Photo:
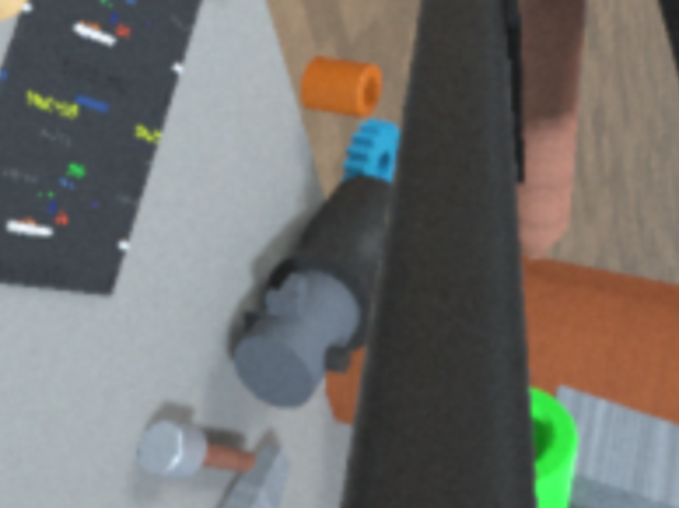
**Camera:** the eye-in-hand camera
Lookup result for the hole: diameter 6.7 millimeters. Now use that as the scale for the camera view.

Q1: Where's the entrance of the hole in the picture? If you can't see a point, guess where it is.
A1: [517, 433]
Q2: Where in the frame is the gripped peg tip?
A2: [534, 253]
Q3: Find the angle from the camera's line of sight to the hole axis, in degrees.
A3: 40
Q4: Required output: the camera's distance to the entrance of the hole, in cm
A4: 16.2 cm
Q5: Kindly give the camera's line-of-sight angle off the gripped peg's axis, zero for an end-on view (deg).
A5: 55
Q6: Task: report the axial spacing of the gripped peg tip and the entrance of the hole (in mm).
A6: 19.3
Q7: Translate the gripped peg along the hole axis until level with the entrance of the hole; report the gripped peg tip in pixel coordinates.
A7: [515, 390]
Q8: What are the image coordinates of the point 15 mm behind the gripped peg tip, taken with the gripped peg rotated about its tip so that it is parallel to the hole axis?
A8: [551, 135]
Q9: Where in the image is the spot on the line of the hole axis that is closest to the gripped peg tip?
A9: [536, 293]
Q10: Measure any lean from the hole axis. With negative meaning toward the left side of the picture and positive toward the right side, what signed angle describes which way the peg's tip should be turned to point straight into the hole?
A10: -3°
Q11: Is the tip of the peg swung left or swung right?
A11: It's swung right.
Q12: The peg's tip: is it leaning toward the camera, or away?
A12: toward
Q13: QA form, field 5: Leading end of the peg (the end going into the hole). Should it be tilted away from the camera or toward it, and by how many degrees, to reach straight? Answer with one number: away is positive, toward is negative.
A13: 9°
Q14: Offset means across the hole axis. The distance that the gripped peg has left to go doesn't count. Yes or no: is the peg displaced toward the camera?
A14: No
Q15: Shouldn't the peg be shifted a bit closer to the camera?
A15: Yes
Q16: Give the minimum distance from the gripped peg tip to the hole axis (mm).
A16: 5.3
